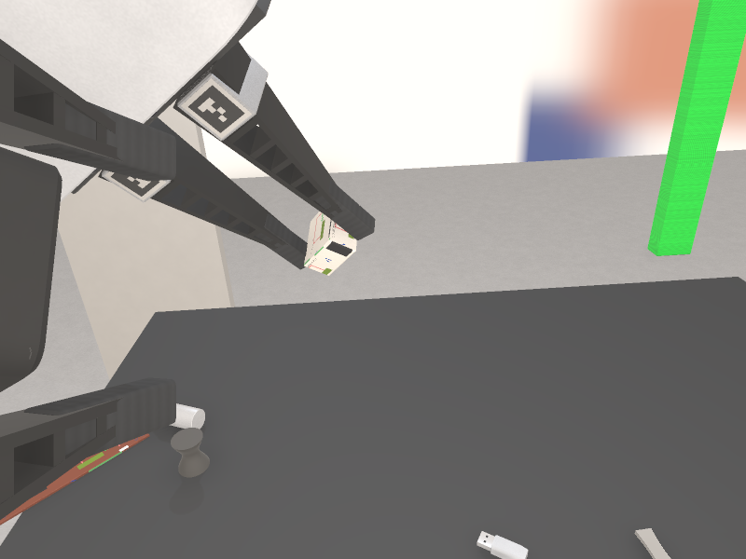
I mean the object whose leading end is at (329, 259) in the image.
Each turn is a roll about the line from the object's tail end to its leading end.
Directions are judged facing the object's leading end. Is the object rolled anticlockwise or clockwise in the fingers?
Anticlockwise

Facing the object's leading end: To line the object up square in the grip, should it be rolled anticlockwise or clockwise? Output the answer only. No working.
Clockwise

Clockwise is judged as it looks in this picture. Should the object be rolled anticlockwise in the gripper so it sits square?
No

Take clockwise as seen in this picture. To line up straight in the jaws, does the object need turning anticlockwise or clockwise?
Clockwise
